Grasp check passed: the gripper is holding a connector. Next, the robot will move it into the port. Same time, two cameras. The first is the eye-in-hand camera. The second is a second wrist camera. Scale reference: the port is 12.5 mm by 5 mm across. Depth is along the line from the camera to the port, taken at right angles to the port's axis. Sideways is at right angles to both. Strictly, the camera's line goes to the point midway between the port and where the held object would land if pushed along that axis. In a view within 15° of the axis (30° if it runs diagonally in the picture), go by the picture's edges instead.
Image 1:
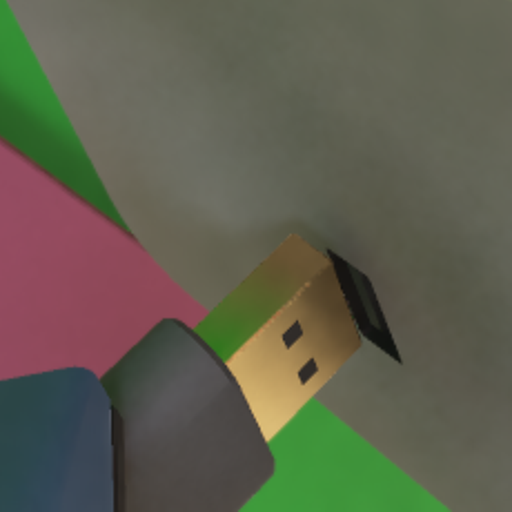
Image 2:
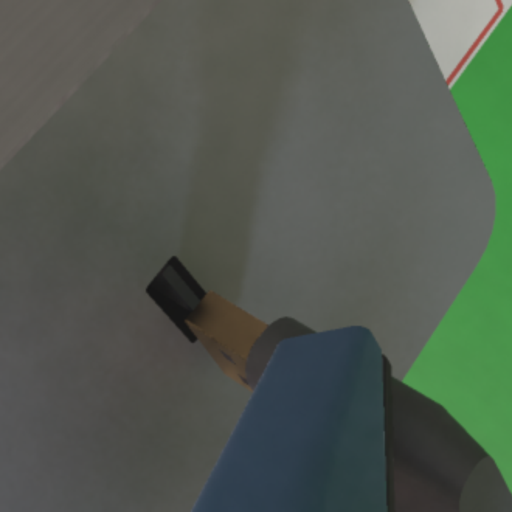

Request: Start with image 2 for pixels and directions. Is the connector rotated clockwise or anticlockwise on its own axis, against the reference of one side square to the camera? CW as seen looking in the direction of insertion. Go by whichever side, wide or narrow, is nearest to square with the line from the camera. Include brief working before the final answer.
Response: Across its tip, its midline runs from (204, 347) to (229, 316)
Square to the camera, that would run from (206, 349) to (227, 314)
So it's rolled about 13° clockwise
Answer: Clockwise
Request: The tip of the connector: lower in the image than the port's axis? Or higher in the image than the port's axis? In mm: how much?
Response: 1.0 mm lower
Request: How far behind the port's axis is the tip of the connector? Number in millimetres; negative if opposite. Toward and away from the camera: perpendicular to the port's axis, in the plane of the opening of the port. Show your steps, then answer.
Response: Image 2: tip at (216, 332), port at (183, 300)
Image 1: tip at (329, 288), port at (364, 307)
Let g be the gap along the axis, d the offset away from image 2's camera, and s the offset downward in image 2
s ≈ 1.0 mm
In image 2 it looks 5.3 mm out along the axis: 0.75 g + 0.66 d = 5.3
In image 1 it looks 1.0 mm out along the axis: 0.96 g - 0.2 d - 0.2 s = 1.0
Solving: g = 2.4 mm, d = 5.3 mm
Answer: 5.3
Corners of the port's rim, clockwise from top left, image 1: (324, 246), (369, 277), (403, 366), (361, 334)
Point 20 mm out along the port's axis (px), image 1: (193, 481)
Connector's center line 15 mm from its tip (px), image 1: (196, 420)
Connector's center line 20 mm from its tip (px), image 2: (340, 411)
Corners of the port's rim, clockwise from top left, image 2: (173, 253), (220, 309), (193, 345), (144, 290)
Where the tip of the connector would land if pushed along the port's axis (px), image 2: (203, 323)
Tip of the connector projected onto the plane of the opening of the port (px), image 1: (349, 268)
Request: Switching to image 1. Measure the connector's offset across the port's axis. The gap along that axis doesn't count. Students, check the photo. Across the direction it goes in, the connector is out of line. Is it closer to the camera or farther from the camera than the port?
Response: Closer
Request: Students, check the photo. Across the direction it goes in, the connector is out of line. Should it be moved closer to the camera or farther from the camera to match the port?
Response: Farther
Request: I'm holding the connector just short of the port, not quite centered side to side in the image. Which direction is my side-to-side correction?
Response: Rightward.
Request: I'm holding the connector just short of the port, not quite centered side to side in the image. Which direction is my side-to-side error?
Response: Leftward.
